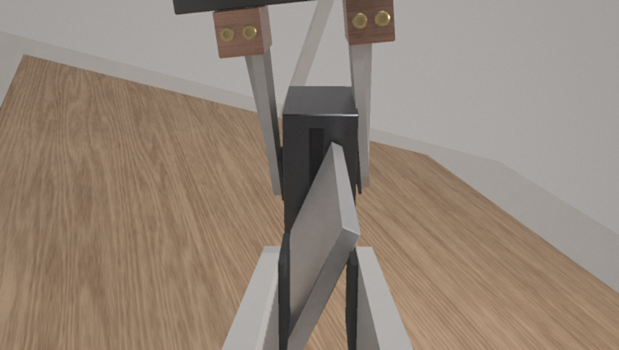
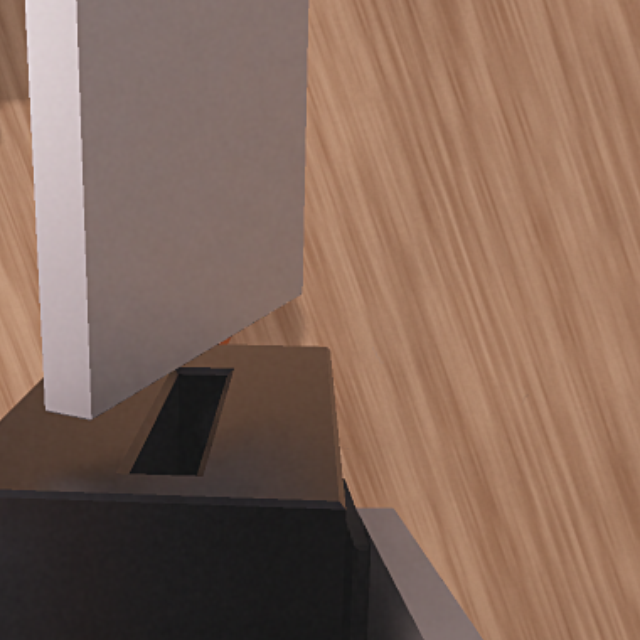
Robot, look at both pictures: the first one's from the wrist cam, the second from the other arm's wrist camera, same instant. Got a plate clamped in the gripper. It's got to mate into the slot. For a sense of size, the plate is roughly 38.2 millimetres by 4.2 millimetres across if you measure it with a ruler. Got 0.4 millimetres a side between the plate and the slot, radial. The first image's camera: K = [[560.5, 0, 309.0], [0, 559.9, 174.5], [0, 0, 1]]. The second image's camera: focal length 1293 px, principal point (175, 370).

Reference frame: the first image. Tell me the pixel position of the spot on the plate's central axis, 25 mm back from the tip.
(315, 207)
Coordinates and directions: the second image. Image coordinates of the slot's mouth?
(185, 411)
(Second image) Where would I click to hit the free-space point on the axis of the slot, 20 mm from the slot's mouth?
(187, 178)
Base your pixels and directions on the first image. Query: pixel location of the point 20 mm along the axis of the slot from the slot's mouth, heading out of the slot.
(316, 198)
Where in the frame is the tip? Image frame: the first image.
(316, 189)
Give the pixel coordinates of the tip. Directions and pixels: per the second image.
(190, 346)
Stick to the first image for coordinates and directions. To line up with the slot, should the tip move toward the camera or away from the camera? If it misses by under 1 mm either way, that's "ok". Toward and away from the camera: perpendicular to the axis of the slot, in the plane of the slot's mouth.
toward
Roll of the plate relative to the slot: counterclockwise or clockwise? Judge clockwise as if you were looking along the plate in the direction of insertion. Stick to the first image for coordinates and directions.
clockwise
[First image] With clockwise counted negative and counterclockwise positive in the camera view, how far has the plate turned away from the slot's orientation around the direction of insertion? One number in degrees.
-23.9°
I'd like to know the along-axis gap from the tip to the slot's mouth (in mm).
5.3 mm
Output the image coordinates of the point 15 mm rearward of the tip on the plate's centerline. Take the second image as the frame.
(189, 176)
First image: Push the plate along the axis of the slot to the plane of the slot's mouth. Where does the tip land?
(316, 183)
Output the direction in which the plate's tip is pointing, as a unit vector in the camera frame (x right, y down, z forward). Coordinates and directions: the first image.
[0.02, -0.23, 0.97]
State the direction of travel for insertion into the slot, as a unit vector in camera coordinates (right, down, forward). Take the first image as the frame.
[0.02, -0.37, 0.93]
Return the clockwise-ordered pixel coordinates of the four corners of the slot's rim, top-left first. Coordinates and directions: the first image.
(310, 129), (323, 129), (322, 222), (310, 222)
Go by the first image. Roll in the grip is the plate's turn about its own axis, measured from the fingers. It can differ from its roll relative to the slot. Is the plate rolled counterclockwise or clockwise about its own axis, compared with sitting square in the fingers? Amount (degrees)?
clockwise, 23.9 deg
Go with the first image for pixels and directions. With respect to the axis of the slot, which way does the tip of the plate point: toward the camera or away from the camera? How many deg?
away, 8.3 deg
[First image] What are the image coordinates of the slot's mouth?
(316, 177)
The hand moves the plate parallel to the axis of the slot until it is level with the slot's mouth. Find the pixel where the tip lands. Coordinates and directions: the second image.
(190, 405)
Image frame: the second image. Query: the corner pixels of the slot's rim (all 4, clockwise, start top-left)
(178, 367), (227, 369), (194, 473), (125, 471)
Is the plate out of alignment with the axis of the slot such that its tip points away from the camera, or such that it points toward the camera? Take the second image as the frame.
away
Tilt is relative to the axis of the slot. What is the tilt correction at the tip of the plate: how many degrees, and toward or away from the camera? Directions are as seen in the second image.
8.3° toward the camera
